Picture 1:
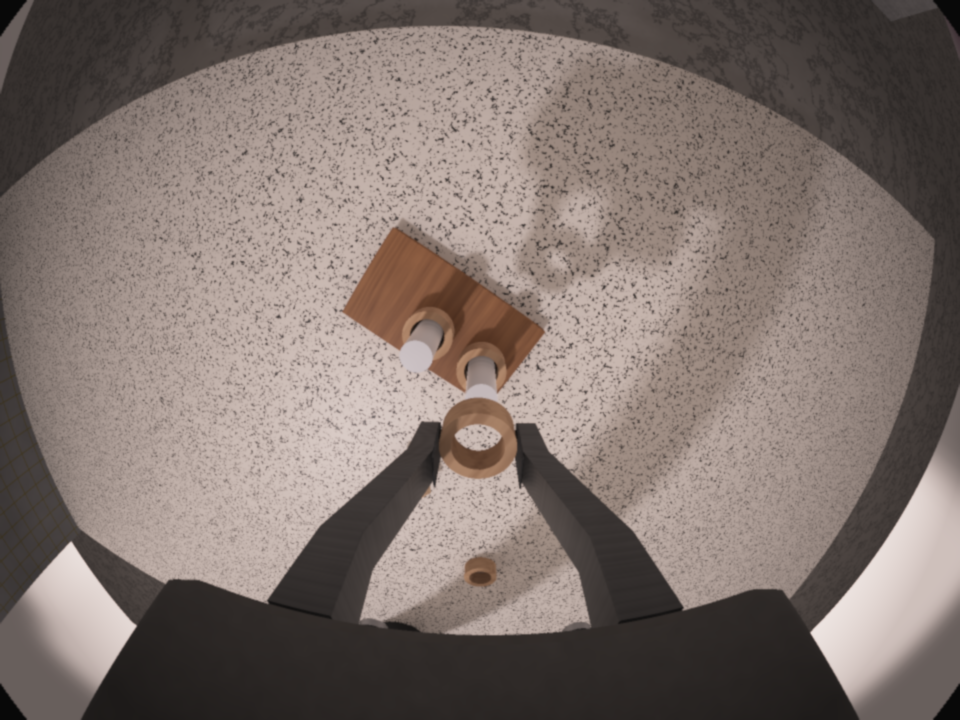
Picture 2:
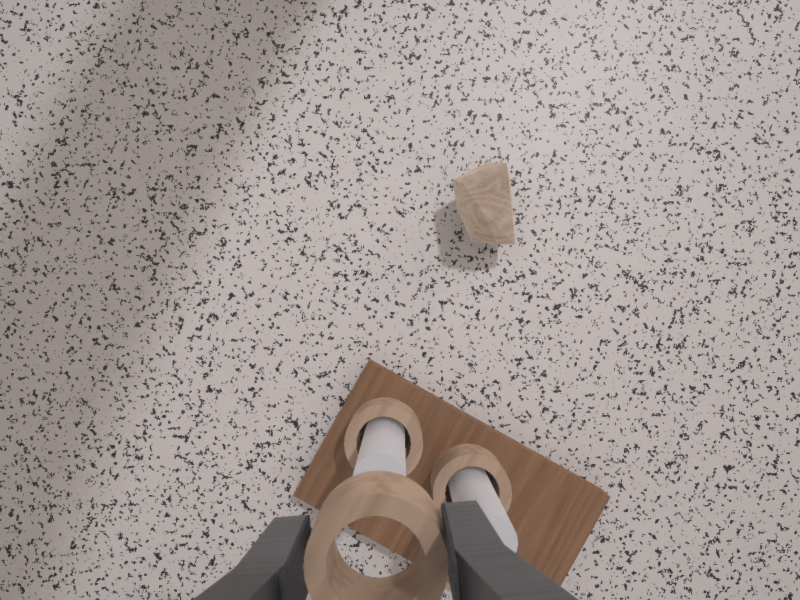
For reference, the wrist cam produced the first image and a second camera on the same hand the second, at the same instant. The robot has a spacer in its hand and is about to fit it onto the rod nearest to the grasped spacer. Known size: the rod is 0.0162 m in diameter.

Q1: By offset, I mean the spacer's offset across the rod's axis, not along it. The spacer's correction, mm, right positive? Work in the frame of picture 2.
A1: -1.4 mm
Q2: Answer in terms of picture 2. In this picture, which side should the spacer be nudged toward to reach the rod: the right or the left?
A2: It should be nudged toward the left.
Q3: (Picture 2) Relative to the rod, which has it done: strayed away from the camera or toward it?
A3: away
